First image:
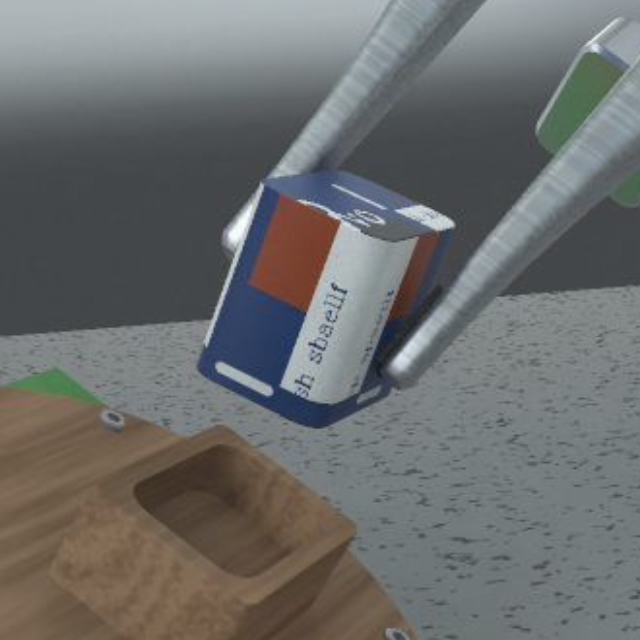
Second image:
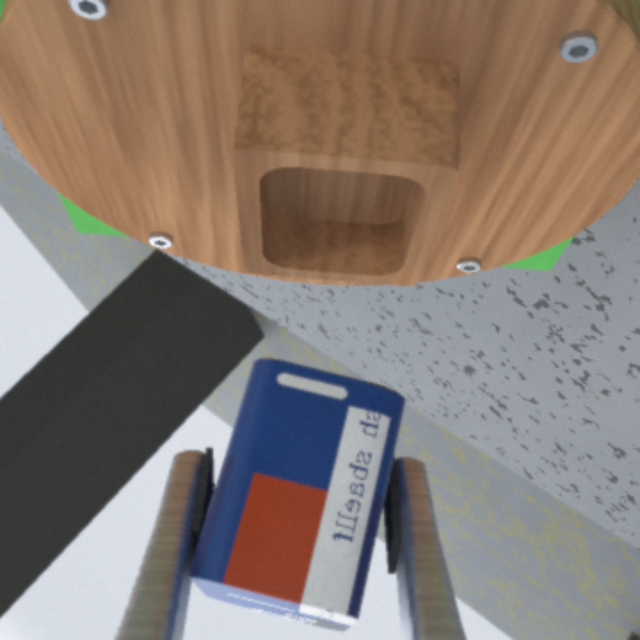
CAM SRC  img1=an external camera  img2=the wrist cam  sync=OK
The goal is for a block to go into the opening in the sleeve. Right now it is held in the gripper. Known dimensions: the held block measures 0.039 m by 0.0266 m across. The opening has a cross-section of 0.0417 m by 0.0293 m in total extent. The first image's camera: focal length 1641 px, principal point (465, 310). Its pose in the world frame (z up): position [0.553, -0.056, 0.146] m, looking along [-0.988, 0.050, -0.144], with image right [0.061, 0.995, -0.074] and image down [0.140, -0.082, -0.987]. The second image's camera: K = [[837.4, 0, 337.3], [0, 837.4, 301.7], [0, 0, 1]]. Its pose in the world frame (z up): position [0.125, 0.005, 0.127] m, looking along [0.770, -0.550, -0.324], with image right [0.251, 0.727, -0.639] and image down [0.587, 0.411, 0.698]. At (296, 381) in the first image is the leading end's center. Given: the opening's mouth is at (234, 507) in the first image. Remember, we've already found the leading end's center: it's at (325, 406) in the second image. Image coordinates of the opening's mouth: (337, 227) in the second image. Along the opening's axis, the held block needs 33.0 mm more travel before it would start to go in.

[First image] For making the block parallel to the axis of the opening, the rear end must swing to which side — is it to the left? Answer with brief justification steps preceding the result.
Leading end at (296, 381)
30 mm back along its center line: (351, 232)
If it were straight, that would be at (374, 247)
The difference has a component of 27.0 px to the left
At about 5.61 px/mm, that's 27.0 / 5.61 = 4.8 mm
Its rear end leans asin(4.8 / 30) = 9° that way, so its leading end points to the right
Answer: No

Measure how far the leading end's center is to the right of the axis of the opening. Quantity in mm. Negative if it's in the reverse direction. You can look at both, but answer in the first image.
-2.0

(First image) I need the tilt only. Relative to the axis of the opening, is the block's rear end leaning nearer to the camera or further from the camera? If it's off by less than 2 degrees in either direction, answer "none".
Further

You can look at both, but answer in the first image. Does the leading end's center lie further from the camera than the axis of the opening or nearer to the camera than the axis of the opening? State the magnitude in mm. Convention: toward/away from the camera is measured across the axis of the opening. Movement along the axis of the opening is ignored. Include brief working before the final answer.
The first image: leading end at (296, 381), opening at (234, 507)
The second image: leading end at (325, 406), opening at (337, 227)
Let g be the gap along the axis, d the offset away from the first image's camera, and s the offset to the right in the first image
s ≈ -2.0 mm
In the first image it looks 25.4 mm out along the axis: 0.88 g + 0.48 d = 25.4
In the second image it looks 32.9 mm out along the axis: 0.89 g - 0.44 d - 0.11 s = 32.9
Solving: g = 33.0 mm, d = -7.6 mm
Answer: Nearer, 7.6 mm

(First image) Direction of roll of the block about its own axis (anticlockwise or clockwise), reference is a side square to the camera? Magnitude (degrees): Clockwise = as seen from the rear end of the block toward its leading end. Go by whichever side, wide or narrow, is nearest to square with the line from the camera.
Clockwise, 19 degrees

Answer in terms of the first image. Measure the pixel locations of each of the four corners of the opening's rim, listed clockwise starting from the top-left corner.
(120, 490), (227, 438), (337, 521), (242, 586)

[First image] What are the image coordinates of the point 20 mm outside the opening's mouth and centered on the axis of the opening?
(281, 426)

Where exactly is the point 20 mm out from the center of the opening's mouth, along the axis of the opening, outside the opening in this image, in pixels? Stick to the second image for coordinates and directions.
(331, 326)

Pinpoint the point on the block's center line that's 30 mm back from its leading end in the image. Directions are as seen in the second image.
(282, 572)

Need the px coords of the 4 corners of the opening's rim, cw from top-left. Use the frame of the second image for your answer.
(258, 163), (432, 178), (399, 277), (263, 266)

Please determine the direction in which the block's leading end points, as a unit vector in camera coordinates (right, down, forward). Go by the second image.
[0.23, -0.88, 0.41]

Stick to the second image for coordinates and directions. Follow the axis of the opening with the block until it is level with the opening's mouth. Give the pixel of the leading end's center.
(336, 245)

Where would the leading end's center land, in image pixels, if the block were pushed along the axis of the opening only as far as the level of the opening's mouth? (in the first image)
(216, 518)

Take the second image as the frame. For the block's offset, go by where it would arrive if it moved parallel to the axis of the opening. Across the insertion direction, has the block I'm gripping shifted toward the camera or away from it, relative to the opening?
It has shifted away from the camera.

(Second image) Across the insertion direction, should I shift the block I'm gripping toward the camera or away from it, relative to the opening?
I should shift it toward the camera.
